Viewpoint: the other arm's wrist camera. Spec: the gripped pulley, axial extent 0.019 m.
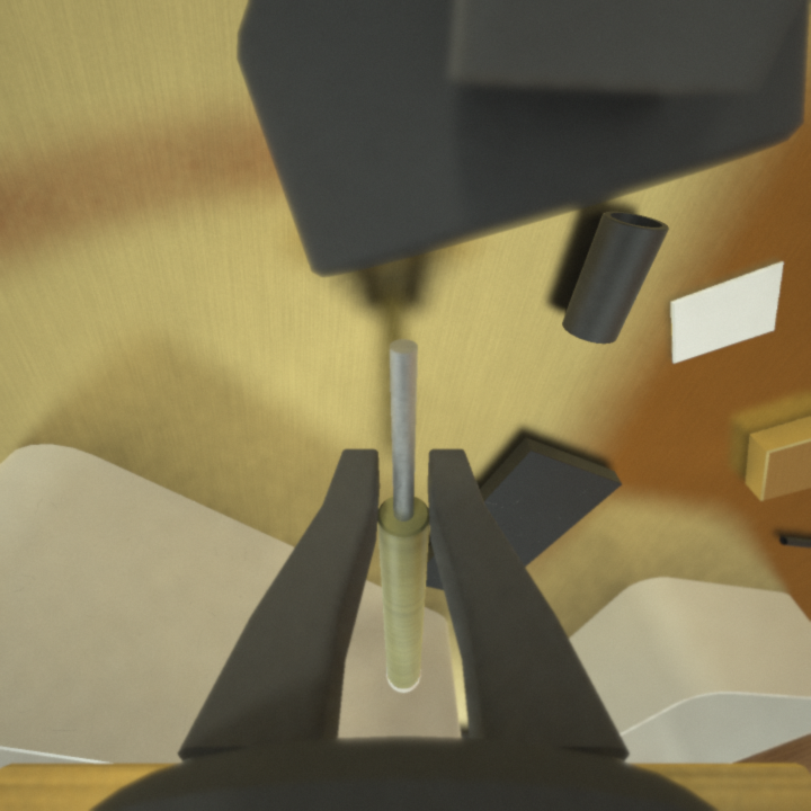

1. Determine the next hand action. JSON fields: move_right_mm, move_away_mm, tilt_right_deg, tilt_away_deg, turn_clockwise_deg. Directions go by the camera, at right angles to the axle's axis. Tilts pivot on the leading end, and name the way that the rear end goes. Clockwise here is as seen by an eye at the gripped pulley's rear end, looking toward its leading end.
{"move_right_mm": -13.0, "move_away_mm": 5.3, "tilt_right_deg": 18, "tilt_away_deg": -15, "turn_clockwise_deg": 0}
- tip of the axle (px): (403, 346)
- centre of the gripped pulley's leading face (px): (515, 215)
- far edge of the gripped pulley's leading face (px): (509, 212)
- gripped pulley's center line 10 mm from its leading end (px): (497, 111)
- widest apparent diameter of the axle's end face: 28 px
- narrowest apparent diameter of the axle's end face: 15 px
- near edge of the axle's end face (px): (401, 353)
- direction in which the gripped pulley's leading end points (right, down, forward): [0.28, 0.89, 0.36]
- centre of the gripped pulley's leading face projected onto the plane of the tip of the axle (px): (491, 371)
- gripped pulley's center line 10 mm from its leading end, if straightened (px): (533, 104)
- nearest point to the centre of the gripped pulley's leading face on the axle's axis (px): (403, 200)
